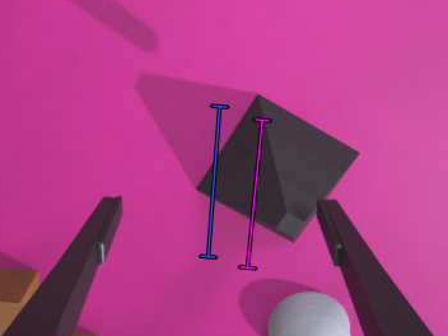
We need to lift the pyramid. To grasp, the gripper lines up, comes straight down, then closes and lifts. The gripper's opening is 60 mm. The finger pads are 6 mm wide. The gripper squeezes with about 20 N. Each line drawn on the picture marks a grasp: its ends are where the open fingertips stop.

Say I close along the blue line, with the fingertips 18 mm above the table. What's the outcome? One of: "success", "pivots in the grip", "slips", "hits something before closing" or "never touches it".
never touches it
